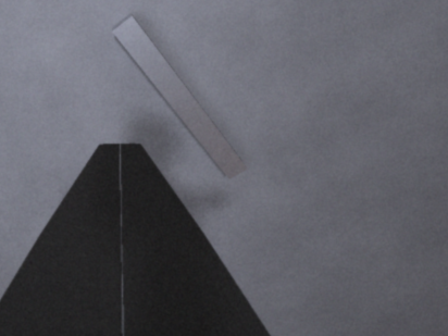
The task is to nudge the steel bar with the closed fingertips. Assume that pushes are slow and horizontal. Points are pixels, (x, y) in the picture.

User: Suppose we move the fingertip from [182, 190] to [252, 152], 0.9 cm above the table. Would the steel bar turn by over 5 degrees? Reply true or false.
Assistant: true

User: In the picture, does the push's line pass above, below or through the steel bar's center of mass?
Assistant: Below it

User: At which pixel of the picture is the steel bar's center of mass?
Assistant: [183, 101]

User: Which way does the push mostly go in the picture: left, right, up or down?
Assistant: right
